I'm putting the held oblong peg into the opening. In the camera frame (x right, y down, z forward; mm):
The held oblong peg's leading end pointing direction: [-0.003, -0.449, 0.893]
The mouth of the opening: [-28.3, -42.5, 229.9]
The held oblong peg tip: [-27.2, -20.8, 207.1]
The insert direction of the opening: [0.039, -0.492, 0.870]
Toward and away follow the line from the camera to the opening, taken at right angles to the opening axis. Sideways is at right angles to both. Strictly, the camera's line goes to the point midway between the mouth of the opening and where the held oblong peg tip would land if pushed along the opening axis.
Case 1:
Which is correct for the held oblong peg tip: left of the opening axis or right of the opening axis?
Right
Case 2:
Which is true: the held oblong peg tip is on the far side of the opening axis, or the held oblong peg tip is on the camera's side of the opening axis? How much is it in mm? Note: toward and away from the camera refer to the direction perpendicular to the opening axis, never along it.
Far side, 6.0 mm
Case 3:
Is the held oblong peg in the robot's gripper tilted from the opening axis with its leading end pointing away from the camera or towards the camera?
Away
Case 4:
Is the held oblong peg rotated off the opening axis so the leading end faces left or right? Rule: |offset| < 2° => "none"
none
